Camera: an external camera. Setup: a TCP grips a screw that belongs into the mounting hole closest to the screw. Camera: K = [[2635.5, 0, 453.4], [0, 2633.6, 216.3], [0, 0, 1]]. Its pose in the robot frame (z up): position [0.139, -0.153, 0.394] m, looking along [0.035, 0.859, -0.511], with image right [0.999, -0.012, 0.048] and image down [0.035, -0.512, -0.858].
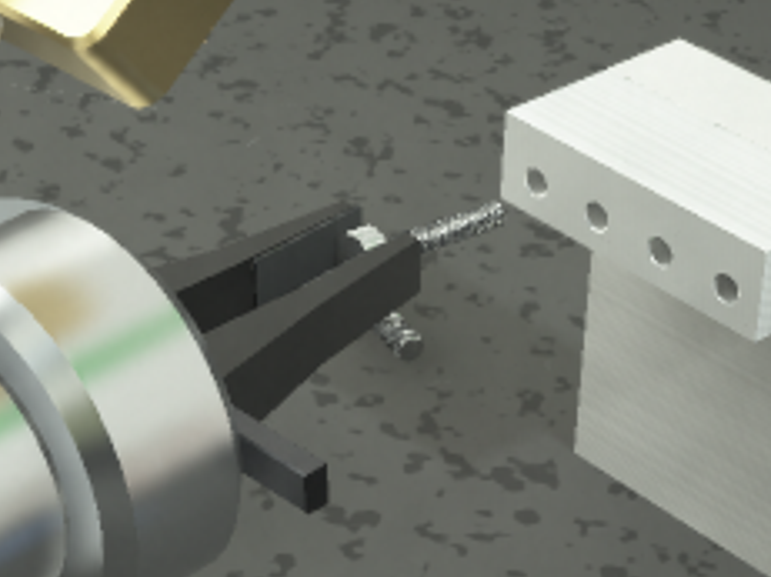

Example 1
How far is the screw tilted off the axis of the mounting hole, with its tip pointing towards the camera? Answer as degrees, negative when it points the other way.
5
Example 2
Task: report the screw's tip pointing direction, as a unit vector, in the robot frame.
[0.81, 0.59, 0.01]
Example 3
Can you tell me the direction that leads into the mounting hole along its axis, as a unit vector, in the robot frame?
[0.74, 0.68, 0.00]
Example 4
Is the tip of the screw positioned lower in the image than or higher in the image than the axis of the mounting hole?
lower
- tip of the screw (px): (497, 214)
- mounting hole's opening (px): (535, 183)
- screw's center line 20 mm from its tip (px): (425, 239)
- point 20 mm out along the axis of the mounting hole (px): (471, 211)
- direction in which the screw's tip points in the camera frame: [0.80, -0.28, 0.53]
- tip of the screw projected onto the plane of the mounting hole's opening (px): (533, 198)
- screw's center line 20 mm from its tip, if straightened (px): (432, 243)
